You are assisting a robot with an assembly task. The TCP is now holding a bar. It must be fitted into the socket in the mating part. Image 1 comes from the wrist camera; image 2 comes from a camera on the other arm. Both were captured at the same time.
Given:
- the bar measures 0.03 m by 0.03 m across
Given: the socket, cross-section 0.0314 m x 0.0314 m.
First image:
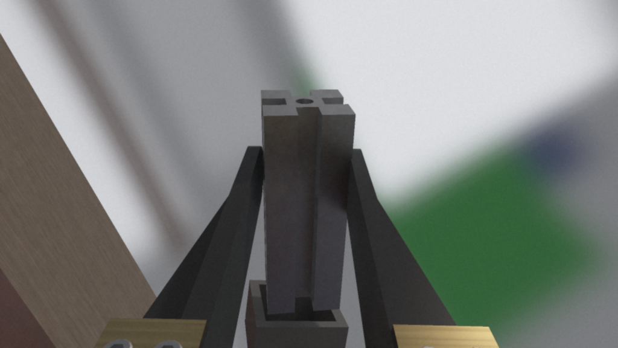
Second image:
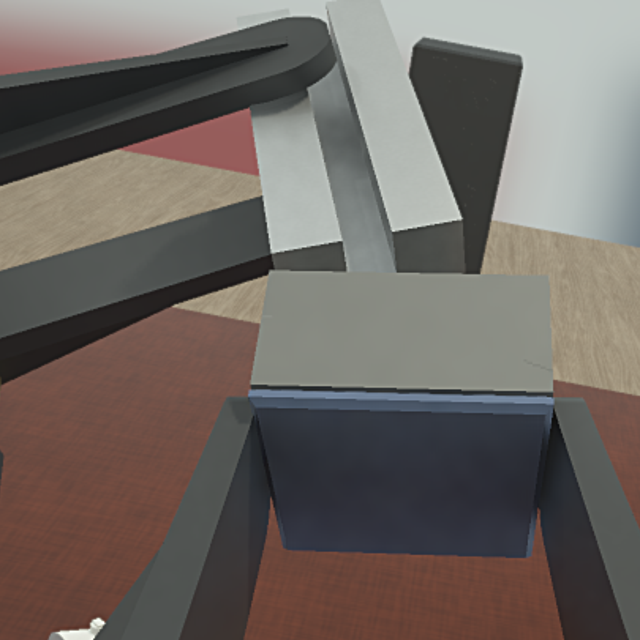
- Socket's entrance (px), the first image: (295, 301)
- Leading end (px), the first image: (300, 286)
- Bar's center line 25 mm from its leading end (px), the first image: (301, 240)
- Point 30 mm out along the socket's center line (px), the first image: (304, 241)
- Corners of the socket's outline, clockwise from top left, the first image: (258, 284), (319, 285), (336, 321), (265, 321)
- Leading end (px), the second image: (377, 311)
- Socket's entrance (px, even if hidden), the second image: (410, 362)
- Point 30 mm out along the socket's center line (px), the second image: (418, 229)
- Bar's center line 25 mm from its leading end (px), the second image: (356, 226)
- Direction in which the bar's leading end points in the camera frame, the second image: [0.16, 0.70, -0.69]
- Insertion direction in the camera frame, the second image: [-0.06, 0.82, -0.57]
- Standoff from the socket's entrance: 11.0 mm
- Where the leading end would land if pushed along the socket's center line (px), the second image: (373, 363)
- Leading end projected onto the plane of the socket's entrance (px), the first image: (296, 308)
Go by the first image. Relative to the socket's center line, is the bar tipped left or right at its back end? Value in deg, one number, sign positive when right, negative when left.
-5.3
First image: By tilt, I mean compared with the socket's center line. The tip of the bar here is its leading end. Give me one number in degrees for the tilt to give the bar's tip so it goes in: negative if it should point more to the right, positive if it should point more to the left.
+5.3°
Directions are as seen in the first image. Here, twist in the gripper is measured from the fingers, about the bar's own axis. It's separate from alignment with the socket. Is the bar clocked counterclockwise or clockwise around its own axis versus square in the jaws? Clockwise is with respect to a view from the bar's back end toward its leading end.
Counterclockwise
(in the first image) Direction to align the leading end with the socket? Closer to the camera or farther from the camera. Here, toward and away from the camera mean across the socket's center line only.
Farther
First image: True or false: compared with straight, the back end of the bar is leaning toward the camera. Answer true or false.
true
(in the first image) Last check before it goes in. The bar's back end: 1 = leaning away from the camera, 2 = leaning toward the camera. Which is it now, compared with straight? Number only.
2
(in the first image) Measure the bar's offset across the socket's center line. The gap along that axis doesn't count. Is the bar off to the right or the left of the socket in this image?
The right
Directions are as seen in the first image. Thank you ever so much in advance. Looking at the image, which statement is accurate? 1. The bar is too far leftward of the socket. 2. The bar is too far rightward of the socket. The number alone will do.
2
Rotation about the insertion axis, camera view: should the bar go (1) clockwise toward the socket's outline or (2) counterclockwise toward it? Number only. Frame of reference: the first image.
2
